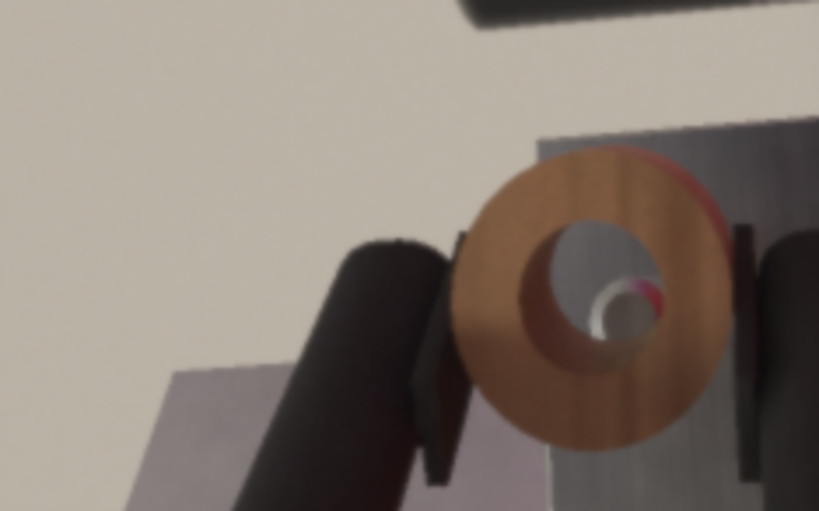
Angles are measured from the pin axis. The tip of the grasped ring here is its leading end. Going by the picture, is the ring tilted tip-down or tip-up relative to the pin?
tip-up
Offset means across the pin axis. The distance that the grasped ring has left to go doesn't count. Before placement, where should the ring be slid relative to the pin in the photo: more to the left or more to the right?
It should be slid more to the left.
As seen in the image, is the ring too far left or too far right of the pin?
Too far right
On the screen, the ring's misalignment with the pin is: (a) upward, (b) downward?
(a) upward
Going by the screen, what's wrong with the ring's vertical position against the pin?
It's high
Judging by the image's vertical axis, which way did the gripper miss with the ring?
Up
